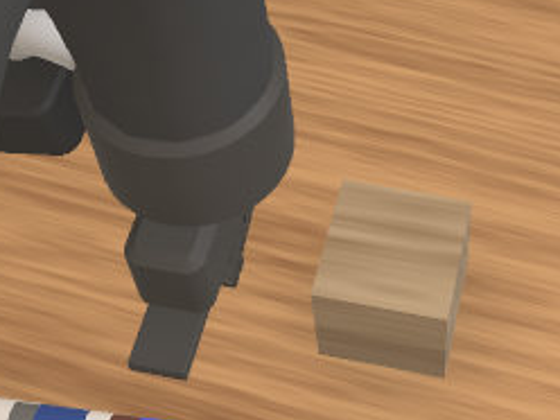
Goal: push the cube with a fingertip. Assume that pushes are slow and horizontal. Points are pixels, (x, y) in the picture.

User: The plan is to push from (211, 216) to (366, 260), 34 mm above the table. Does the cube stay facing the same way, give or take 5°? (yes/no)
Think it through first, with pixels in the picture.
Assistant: In the picture, it goes mostly right.
The center of mass is at (393, 279). Projected to the push's height, it's at (393, 265).
The push's line passes through the center of mass.
Pushing right, through the center of mass, slides it with almost no turn.
Answer: yes
